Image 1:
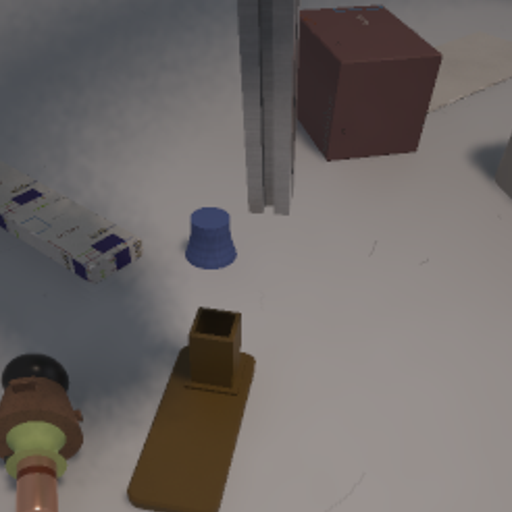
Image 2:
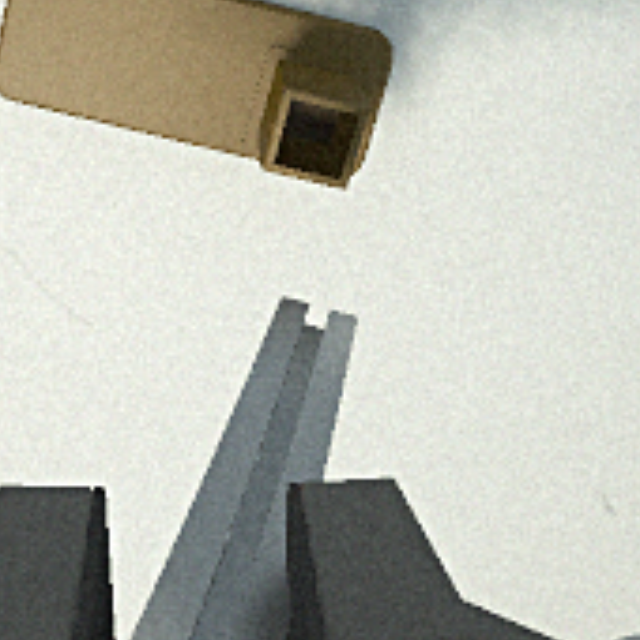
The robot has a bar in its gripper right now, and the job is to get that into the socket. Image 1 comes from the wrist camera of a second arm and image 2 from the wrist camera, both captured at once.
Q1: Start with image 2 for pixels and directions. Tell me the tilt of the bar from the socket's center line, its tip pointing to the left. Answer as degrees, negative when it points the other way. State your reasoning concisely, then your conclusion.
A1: Tip at (310,341)
50 mm back along its center line: (244,543)
If it were straight, that would be at (347,588)
The difference has a component of 90.8 px to the left
At about 11.49 px/mm, that's 90.8 / 11.49 = 7.9 mm
Its rear end leans asin(7.9 / 50) = 9° that way, so its tip points to the right
=> -9

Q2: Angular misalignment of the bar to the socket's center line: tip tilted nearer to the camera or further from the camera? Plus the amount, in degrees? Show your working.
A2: Tip at (310,341)
50 mm back along its center line: (244,543)
If it were straight, that would be at (347,588)
The difference has a component of 56.5 px nearer to the camera
At about 8.77 px/mm, that's 56.5 / 8.77 = 6.4 mm
Its rear end leans asin(6.4 / 50) = 7° that way, so its tip points further from the camera
=> further, 7°

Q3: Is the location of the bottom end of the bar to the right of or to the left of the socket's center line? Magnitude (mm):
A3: left, 6.8 mm

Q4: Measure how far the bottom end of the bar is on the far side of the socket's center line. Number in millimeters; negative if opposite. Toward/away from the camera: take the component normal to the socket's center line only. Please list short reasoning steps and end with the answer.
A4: Image 2: tip at (310,341), socket at (316,139)
Image 1: tip at (271,199), socket at (215,323)
Let g be the gap along the axis, d the offset away from image 2's camera, and s the offset to the right in image 2
s ≈ -6.8 mm
In image 2 it looks 24.6 mm out along the axis: 0.29 g + 0.95 d + 0.06 s = 24.6
In image 1 it looks 29.9 mm out along the axis: 0.76 g + 0.15 d + 0.63 s = 29.9
Solving: g = 42.3 mm, d = 13.4 mm
=> +13.4
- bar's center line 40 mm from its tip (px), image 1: (269,14)
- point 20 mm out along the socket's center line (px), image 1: (214,268)
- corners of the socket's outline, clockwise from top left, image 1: (202,309), (236,314), (229,337), (193,332)
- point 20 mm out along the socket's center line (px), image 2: (327,179)
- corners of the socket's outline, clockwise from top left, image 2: (291,98), (359,115), (340,180), (273,164)
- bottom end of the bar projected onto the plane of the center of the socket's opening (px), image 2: (291,226)
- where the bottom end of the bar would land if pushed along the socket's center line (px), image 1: (262,330)

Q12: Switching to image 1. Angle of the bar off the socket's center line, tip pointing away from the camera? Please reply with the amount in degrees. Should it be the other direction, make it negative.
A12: +11
